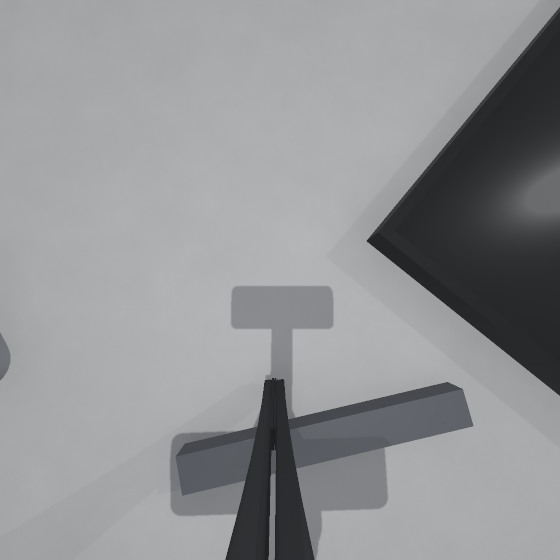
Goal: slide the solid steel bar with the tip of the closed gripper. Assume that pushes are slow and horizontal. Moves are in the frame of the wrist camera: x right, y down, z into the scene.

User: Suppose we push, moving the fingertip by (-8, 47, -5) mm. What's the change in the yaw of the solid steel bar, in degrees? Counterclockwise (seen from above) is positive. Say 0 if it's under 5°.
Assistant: 17

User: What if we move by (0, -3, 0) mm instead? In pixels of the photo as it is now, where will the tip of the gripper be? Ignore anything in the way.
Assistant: (274, 381)

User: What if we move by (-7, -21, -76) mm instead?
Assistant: (248, 423)
